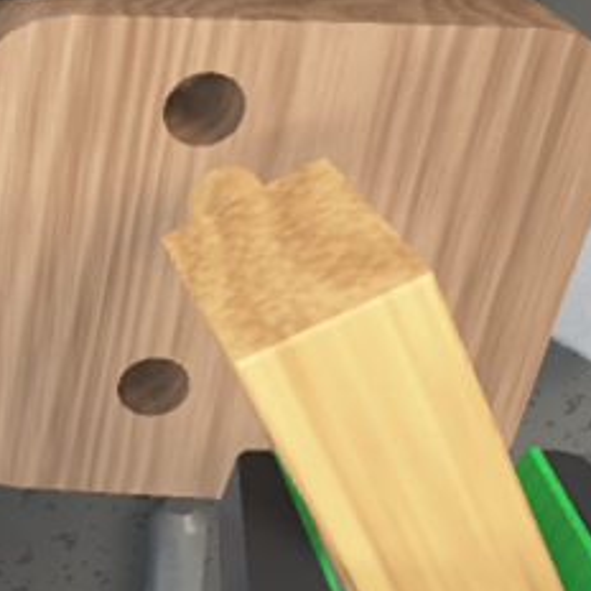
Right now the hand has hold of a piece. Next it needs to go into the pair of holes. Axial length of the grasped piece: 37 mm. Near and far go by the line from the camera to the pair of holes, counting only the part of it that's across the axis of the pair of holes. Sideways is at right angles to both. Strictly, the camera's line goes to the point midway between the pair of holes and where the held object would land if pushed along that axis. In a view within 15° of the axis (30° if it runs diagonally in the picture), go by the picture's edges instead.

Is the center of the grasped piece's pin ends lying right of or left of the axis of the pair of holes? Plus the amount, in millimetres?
7.2 mm right

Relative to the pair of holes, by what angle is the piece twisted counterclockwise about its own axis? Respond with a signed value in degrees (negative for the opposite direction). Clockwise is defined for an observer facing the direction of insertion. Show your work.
Across its leading end, its midline runs from x=251, y=336 to x=315, y=306
Matched to the pair of holes, that would run from x=249, y=321 to x=316, y=321
So it's rolled about 32° counterclockwise
Answer: 32

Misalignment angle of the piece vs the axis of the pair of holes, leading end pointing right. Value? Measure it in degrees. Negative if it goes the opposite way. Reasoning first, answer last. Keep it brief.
Leading end at x=283, y=321
30 mm back along its center line: x=406, y=504
If it were straight, that would be at x=374, y=503
The difference has a component of 30.1 px right
At about 12.5 px/mm, that's 30.1 / 12.5 = 2.4 mm
Its back end leans asin(2.4 / 30) = 5° that way, so its leading end points left
Answer: -5

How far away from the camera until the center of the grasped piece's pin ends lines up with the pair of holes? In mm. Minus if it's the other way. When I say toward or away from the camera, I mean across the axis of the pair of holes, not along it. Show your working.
Leading end at x=283, y=321, pair of holes at x=177, y=257
Gap along the axis ≈ 5.3 mm
Pushed straight in, it lands at x=270, y=295
Its miss has a component of 70.3 px farther from the camera
Scale that way ≈ 7.8 px/mm
Offset = 70.3 / 7.8 = 9.0 mm
Answer: -9.0

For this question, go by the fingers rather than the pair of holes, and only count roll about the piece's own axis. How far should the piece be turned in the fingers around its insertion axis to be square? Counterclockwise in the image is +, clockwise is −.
-32°

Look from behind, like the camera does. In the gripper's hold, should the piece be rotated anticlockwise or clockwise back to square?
It should be rotated clockwise by 32 degrees.
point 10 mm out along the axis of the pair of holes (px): x=196, y=303
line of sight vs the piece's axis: 38°
